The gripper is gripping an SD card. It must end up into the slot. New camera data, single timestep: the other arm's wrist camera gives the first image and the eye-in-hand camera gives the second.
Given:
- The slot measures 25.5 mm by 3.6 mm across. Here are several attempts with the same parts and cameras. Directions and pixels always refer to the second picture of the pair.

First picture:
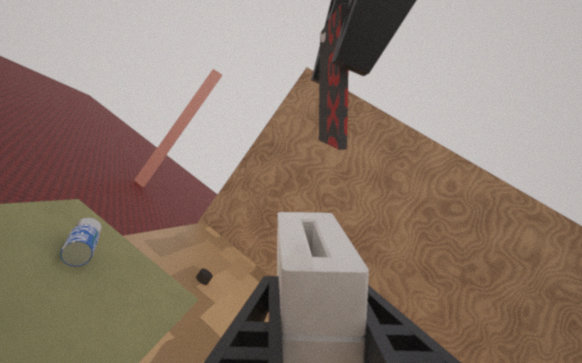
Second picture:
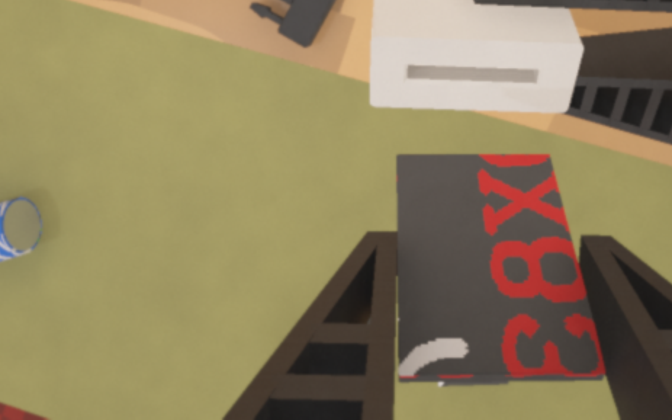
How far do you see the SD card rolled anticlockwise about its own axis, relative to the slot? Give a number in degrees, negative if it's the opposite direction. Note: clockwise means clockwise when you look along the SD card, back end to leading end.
2

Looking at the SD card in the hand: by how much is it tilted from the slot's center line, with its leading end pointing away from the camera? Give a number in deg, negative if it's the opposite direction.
-1

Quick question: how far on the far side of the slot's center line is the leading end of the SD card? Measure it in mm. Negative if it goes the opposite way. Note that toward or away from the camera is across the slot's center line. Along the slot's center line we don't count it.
-4.9

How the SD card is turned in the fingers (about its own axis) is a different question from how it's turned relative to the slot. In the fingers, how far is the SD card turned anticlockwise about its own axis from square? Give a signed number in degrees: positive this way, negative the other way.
0

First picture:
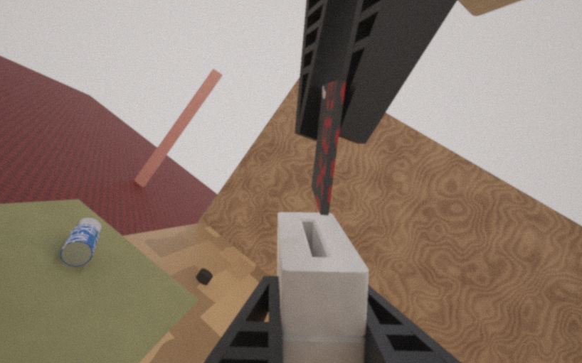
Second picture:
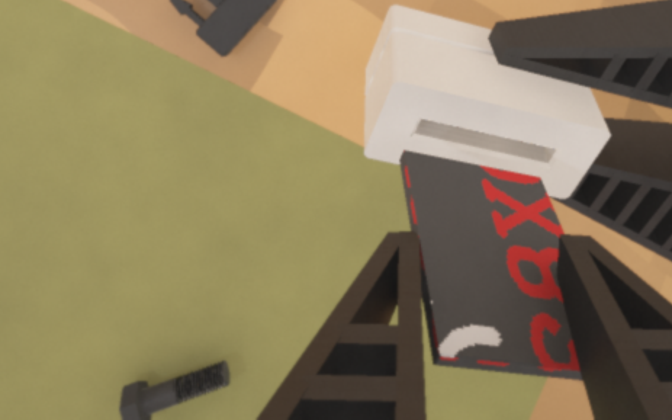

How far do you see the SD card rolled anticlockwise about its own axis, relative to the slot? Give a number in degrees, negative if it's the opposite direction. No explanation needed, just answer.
-2

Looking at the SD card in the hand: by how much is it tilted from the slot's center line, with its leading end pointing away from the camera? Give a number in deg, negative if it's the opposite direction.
2

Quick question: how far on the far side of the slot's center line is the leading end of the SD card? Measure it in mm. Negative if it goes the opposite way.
-4.2

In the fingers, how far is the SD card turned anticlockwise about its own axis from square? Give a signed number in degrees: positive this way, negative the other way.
-20
